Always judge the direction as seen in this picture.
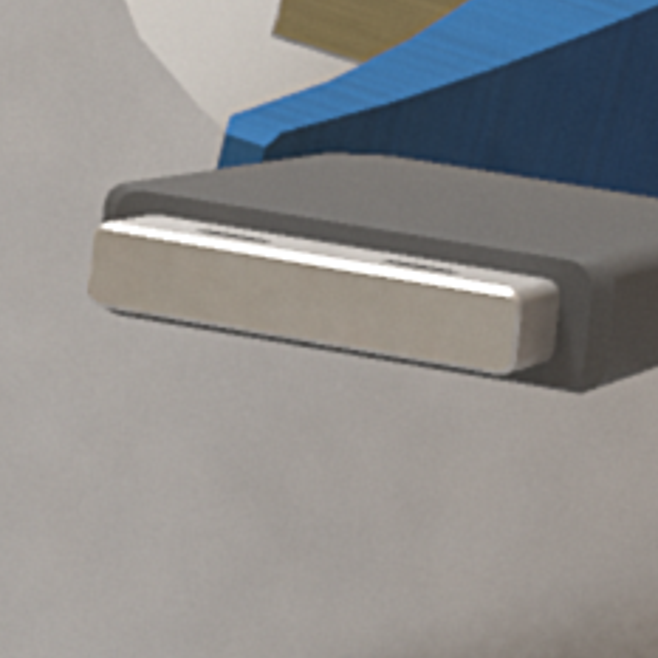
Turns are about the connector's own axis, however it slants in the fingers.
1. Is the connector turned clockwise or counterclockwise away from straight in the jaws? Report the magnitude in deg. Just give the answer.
Counterclockwise, 9°
